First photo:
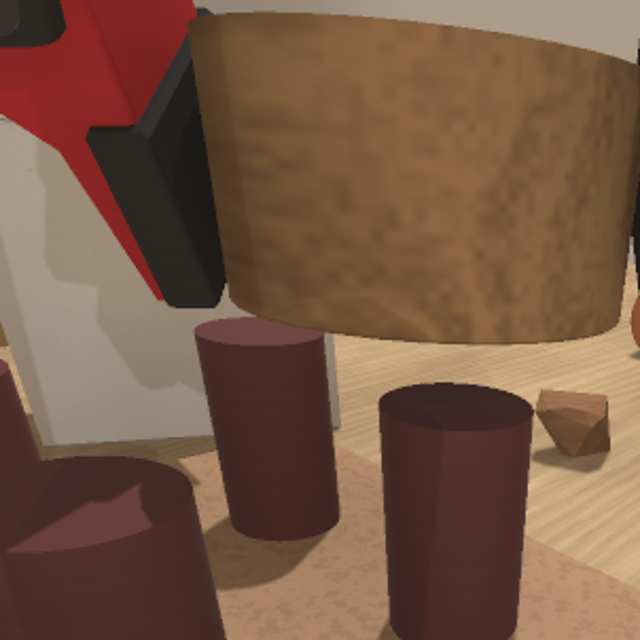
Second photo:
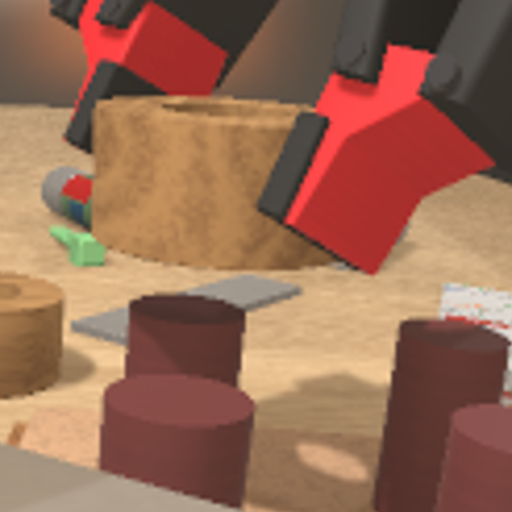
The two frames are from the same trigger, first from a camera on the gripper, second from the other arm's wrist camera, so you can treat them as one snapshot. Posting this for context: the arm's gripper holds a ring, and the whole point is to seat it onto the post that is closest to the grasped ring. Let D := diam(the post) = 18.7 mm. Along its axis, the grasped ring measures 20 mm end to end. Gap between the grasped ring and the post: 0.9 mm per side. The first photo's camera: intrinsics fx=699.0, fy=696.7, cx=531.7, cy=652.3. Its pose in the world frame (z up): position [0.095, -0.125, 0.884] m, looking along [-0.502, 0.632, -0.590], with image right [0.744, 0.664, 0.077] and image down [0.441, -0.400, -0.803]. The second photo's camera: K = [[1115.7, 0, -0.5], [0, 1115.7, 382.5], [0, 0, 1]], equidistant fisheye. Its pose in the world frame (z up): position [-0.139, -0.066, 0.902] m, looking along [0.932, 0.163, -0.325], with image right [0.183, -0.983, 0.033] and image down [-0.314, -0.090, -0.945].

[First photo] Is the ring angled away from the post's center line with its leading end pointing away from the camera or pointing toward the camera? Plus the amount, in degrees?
toward, 2°
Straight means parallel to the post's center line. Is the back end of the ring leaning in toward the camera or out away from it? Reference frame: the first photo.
away
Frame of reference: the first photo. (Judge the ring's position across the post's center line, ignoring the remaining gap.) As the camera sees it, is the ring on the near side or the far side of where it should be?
the near side
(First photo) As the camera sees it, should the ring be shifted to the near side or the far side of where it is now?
the far side
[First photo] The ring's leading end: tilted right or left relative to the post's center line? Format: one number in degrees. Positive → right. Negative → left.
0
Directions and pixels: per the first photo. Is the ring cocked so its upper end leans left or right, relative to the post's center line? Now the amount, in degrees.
0°
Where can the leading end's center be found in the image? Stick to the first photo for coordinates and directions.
(432, 304)
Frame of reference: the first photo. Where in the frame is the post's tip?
(457, 404)
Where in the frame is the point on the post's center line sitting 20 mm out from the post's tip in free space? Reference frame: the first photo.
(459, 211)
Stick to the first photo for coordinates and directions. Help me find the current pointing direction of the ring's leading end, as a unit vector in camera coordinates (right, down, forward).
[-0.07, 0.82, 0.57]
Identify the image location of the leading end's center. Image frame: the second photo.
(220, 239)
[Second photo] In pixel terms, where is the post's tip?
(187, 308)
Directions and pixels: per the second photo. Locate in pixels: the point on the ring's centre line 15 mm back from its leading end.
(225, 144)
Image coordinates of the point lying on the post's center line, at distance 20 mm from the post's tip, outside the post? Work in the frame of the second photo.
(197, 183)
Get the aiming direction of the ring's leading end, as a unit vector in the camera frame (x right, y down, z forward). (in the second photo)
[-0.01, 0.94, 0.34]
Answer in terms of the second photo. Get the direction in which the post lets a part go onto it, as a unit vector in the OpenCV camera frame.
[-0.03, 0.95, 0.33]
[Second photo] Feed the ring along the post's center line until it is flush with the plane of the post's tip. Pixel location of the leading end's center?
(214, 310)
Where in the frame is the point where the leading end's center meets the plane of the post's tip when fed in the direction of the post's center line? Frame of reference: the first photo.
(432, 411)
